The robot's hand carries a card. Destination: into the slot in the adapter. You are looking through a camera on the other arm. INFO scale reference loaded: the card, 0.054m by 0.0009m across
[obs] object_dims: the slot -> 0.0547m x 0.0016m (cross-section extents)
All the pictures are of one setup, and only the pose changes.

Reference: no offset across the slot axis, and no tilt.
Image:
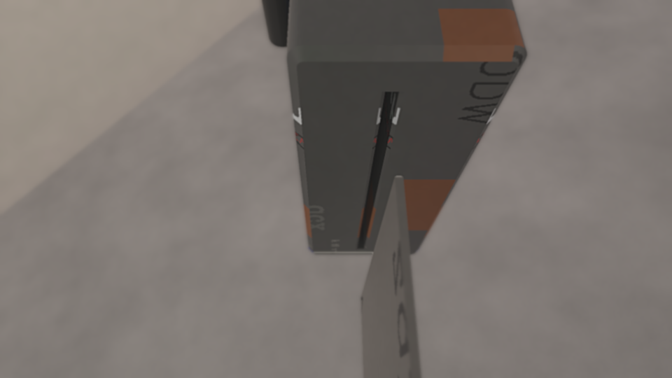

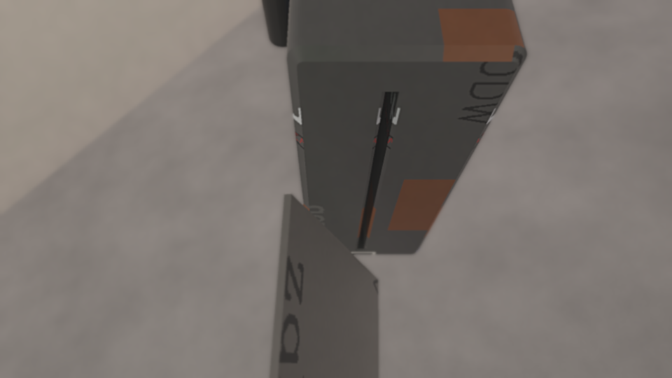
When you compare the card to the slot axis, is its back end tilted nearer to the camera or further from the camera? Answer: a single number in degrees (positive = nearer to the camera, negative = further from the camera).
-6
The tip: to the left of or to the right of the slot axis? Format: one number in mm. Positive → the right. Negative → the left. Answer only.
-4
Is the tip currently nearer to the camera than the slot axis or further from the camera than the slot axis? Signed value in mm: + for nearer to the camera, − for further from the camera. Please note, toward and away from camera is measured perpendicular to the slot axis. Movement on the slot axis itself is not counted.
-1
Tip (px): [347, 249]

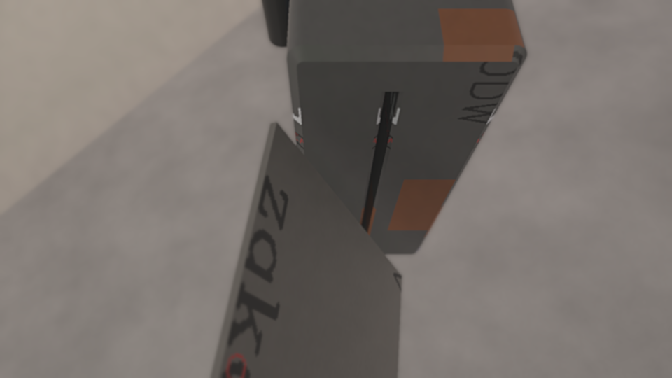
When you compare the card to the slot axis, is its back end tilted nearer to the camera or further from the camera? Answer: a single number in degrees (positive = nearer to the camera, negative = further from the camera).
2
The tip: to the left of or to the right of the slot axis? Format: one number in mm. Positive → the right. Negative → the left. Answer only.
-3
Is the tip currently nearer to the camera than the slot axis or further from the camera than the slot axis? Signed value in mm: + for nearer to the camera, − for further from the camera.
2
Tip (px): [355, 220]

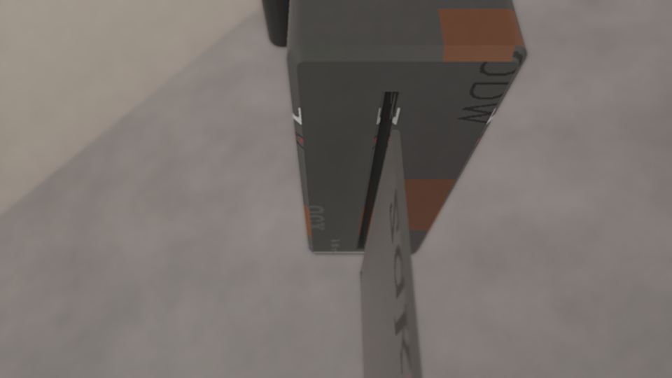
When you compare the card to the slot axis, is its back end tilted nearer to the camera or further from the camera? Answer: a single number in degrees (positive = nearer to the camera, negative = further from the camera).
0
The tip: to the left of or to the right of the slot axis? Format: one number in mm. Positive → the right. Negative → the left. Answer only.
0
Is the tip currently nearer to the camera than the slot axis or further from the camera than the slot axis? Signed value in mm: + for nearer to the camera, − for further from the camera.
0
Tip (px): [372, 224]

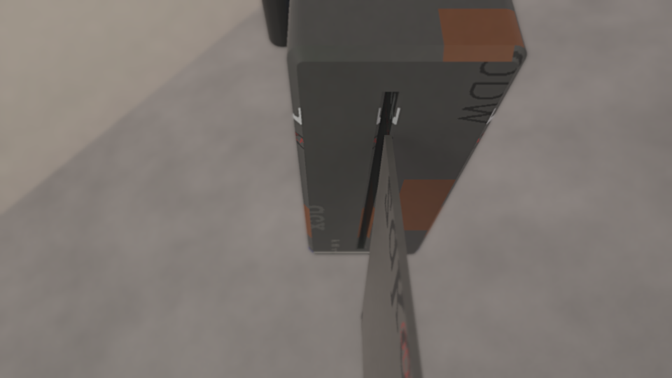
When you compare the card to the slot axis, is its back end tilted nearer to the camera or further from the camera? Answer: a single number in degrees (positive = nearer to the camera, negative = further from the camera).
14
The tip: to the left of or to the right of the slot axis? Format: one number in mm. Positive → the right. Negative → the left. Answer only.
0
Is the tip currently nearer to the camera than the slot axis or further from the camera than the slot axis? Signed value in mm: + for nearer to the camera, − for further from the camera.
-6
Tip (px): [372, 249]

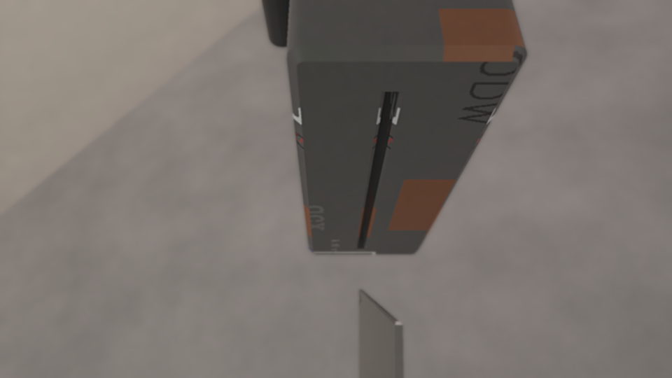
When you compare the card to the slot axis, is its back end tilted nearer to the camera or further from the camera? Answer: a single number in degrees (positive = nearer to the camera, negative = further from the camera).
-18
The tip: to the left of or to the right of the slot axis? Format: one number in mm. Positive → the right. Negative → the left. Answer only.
-1
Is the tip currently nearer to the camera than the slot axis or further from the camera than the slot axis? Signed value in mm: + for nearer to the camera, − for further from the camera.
-5
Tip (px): [372, 299]

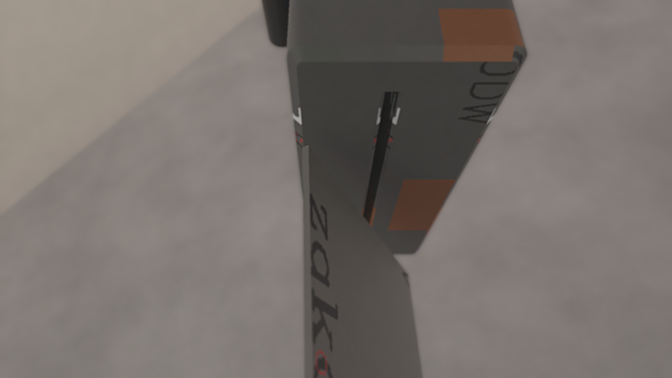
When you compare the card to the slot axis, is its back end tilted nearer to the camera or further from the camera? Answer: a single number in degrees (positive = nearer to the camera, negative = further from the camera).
4
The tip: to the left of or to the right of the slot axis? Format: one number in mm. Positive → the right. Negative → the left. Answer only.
-1
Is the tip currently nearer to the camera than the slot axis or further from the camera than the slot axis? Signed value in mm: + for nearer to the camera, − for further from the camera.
-5
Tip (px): [369, 227]

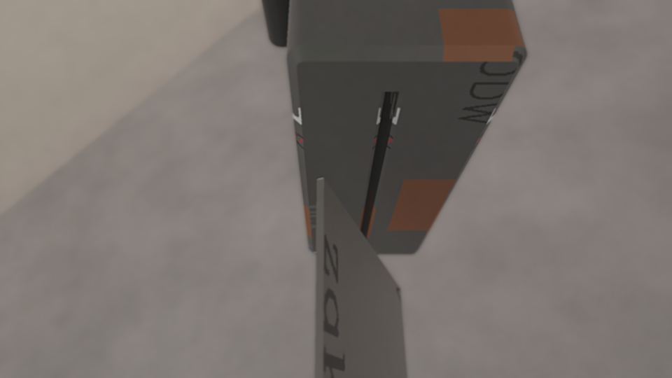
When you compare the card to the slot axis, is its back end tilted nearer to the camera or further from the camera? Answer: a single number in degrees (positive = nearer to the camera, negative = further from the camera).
0
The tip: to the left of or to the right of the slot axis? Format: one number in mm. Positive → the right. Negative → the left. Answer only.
0
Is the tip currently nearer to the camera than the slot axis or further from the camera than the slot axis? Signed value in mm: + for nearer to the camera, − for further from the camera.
-4
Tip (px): [371, 249]
